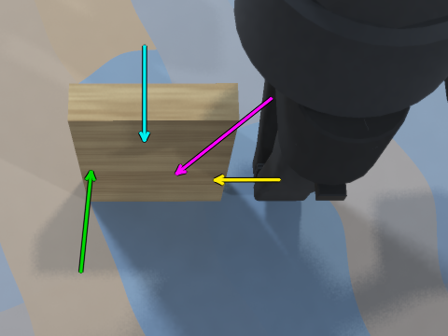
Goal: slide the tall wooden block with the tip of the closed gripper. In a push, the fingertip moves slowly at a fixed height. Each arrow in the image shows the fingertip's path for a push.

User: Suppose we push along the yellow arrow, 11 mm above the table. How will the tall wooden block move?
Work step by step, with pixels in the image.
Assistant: The push goes from (279, 179) to (215, 179).
In the image, it goes mostly left.
The center of mass is at (154, 149). Projected to the push's height, it's at (154, 179).
The push's line passes through the center of mass.
Pushing left, through the center of mass, slides it with almost no turn.
Answer: It slides along with almost no turn.
